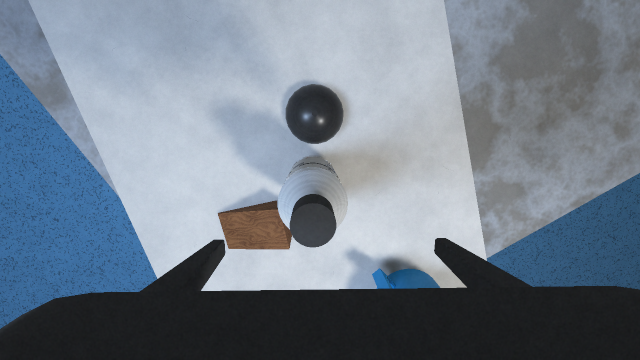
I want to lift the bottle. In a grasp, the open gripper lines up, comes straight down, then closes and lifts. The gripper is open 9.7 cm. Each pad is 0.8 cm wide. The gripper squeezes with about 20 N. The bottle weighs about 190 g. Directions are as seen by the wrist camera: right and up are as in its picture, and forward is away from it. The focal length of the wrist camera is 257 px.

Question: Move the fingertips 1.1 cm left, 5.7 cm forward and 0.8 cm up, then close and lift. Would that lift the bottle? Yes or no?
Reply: Yes

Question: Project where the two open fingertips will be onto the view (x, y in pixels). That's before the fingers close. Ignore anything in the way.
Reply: (239, 212) and (382, 211)

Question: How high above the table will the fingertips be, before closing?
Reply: 12.1 cm

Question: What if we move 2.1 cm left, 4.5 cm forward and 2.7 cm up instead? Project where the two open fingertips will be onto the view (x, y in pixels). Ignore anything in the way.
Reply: (218, 185) and (371, 185)

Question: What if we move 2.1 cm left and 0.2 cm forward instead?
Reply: (181, 245) and (389, 244)

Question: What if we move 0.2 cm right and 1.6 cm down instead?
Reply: (229, 282) and (439, 279)
